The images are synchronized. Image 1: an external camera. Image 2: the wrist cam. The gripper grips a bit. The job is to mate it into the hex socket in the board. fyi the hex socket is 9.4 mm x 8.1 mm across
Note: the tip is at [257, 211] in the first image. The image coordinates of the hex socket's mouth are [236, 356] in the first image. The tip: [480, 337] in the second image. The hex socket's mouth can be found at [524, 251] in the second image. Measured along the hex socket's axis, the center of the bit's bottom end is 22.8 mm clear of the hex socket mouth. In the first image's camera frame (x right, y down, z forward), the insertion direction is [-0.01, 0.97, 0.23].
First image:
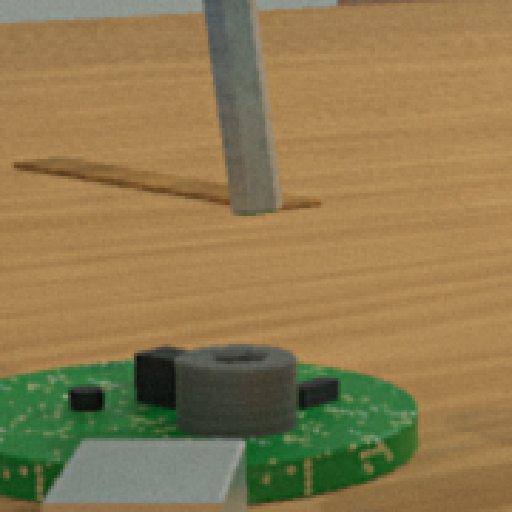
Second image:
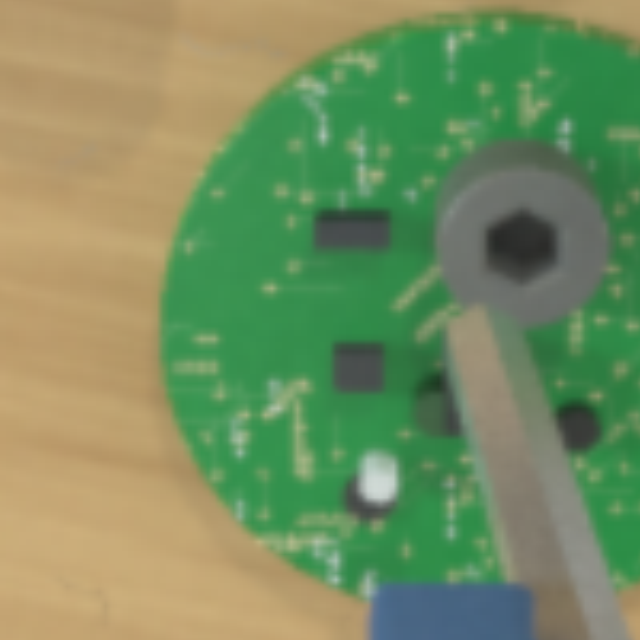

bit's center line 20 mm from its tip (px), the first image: [241, 88]
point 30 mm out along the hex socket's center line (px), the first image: [232, 171]
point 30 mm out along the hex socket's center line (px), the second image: [546, 361]
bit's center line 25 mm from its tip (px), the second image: [520, 464]
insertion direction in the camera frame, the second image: [-0.03, -0.45, 0.89]
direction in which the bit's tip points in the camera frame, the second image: [-0.13, -0.50, 0.86]
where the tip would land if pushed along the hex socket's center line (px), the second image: [469, 255]
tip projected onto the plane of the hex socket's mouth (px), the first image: [260, 349]
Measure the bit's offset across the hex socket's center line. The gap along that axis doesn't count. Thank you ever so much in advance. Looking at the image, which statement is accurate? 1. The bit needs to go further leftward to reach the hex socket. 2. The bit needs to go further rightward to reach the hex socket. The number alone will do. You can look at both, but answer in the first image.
1
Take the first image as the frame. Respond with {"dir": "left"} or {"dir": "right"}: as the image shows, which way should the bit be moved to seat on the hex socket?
{"dir": "left"}
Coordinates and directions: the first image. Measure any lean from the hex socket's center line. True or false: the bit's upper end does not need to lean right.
false
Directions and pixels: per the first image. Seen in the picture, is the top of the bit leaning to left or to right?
left
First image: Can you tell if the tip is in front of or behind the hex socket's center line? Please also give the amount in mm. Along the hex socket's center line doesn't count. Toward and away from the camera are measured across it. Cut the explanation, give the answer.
4.7 mm behind
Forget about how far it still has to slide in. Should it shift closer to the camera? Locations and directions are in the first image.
Yes
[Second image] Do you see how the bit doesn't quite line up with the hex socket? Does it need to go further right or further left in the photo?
It needs to go further right.
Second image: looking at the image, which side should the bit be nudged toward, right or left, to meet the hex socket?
right
